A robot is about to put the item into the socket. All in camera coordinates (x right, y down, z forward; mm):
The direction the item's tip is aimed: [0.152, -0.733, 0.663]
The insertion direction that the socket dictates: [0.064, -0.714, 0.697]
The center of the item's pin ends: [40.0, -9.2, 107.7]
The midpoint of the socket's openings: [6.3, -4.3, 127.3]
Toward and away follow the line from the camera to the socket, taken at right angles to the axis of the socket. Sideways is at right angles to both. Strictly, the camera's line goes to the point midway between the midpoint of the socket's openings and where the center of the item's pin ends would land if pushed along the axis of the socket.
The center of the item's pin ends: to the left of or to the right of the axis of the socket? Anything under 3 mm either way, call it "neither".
right

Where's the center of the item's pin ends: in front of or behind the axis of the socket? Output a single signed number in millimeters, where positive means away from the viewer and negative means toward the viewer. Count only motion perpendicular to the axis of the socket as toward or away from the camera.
-10

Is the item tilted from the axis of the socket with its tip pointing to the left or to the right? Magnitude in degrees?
5 deg right

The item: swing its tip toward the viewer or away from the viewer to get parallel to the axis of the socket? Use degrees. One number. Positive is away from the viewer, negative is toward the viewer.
1
